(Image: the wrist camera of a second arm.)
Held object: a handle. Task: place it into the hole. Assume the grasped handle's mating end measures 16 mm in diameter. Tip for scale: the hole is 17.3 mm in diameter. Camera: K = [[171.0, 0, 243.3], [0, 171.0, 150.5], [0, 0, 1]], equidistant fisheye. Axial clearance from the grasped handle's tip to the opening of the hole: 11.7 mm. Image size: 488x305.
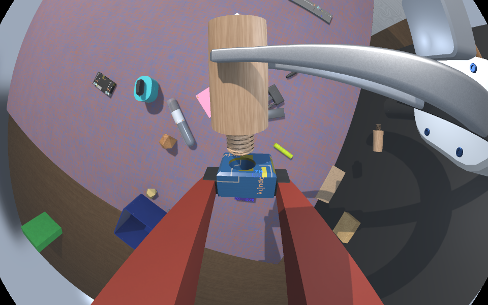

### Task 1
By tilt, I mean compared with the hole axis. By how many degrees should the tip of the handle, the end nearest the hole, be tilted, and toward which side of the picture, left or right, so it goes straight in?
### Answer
2.4° to the left

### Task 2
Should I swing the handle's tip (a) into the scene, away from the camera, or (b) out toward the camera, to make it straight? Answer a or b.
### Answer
b

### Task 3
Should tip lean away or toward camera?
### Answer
toward

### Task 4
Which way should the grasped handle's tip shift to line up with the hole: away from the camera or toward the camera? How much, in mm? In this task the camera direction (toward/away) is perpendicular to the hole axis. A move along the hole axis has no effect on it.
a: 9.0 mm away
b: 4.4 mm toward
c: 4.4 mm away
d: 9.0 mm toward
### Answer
c

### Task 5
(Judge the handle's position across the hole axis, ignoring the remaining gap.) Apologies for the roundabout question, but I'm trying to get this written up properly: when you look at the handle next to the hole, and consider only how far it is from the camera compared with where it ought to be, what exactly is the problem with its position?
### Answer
It's too close to the camera

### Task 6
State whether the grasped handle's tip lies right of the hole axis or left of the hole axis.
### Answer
left

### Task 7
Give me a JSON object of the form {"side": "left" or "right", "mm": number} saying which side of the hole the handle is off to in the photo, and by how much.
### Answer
{"side": "left", "mm": 1.0}
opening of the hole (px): [242, 163]
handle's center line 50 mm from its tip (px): [238, 58]
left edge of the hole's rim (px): [228, 163]
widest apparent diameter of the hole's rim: 27 px
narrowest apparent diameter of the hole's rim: 13 px
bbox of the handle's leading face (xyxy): [228, 143, 253, 155]
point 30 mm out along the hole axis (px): [243, 116]
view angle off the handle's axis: 60.7°
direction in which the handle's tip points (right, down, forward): [0.02, 0.87, 0.50]
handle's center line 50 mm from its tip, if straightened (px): [242, 59]
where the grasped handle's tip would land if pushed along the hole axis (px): [240, 166]
